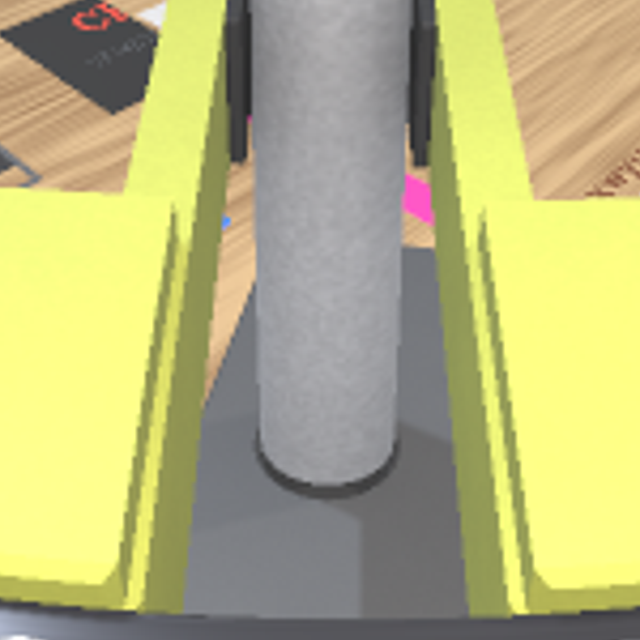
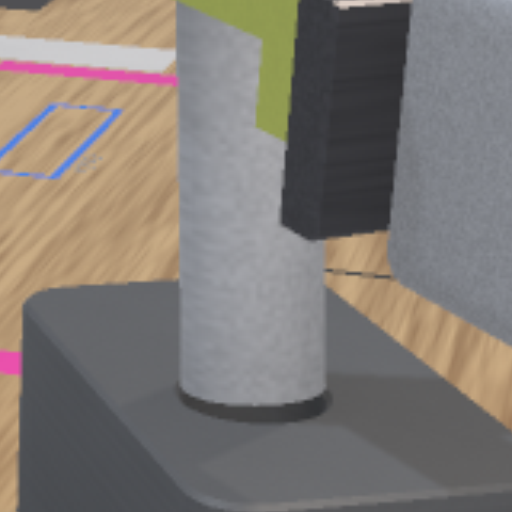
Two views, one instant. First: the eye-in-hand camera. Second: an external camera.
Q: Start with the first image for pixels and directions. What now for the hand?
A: Tilt the grasped round peg's tail end 6.2° toward the camera, pivoting on its leading end. Then guide it straight in.

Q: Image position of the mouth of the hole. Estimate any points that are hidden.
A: [327, 444]

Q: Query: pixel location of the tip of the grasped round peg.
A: [327, 439]

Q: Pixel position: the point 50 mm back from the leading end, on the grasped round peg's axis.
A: [329, 143]

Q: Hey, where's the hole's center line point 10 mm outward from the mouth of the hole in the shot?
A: [327, 399]

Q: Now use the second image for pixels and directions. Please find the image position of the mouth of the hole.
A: [253, 394]

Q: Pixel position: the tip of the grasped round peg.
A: [253, 385]

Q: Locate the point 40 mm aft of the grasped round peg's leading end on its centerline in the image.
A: [250, 86]

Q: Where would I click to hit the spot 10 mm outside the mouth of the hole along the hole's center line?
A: [257, 323]

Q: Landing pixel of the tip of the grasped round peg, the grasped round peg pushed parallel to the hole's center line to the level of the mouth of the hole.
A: [252, 394]

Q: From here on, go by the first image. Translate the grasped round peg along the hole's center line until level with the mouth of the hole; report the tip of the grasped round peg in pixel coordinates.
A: [327, 444]

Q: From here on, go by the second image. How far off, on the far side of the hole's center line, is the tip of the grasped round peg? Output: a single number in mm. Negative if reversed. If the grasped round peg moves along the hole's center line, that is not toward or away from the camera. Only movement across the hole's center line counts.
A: 0.1

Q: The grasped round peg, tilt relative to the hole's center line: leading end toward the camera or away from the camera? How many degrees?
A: toward, 5.1°

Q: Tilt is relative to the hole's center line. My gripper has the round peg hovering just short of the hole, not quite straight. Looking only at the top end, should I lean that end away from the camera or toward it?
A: Toward the camera.
